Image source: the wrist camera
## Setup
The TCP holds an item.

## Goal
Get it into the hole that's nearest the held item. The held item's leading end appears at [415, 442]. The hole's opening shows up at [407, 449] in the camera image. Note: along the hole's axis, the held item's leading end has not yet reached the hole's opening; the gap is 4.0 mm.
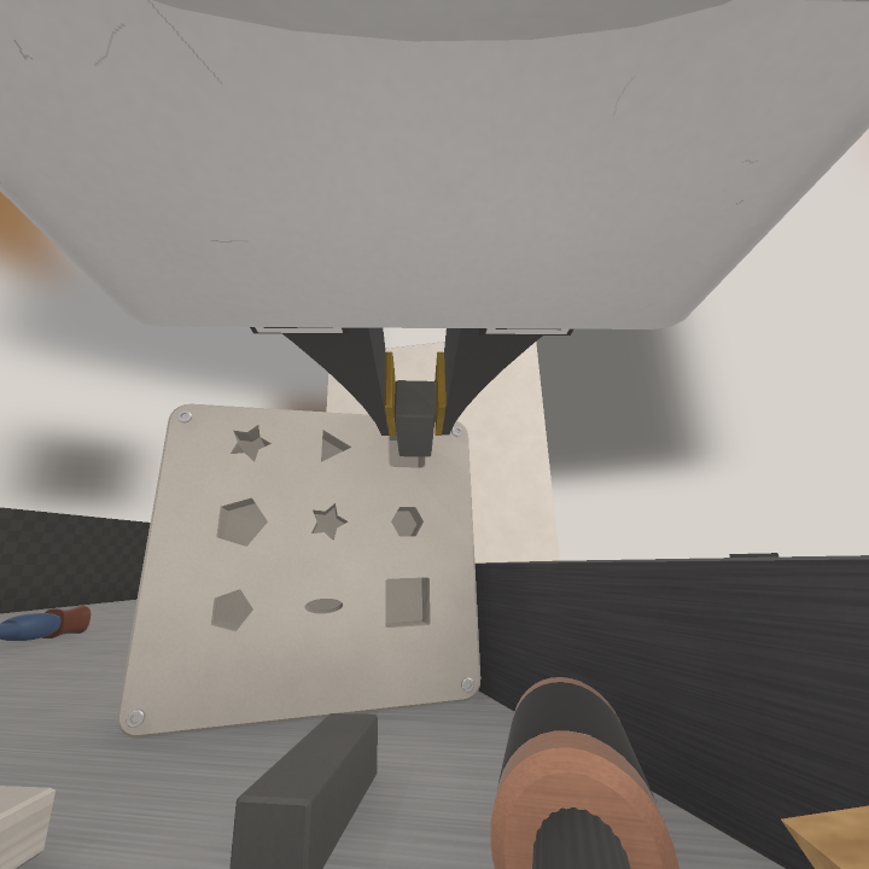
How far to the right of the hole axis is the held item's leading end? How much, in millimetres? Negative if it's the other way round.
2.5
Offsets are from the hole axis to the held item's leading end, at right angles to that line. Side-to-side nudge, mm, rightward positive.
-2.5 mm
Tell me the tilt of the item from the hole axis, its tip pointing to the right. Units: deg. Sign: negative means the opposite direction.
11.9
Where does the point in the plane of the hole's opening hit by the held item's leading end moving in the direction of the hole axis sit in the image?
[413, 444]
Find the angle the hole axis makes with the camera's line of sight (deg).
18.4
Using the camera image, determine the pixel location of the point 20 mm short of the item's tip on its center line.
[415, 421]
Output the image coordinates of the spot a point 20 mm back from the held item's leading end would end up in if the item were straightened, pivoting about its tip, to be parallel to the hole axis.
[427, 426]
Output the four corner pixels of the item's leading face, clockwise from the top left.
[401, 428], [430, 428], [429, 456], [400, 455]
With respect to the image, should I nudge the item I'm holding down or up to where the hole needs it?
down
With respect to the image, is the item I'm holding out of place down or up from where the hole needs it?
up
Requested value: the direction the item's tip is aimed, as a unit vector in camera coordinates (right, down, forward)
[-0.04, 0.37, 0.93]
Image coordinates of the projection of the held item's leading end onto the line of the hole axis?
[409, 446]
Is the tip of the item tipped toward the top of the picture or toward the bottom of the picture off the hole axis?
Down
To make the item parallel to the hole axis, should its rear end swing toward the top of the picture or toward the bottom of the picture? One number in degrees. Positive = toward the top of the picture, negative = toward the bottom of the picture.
-4.1
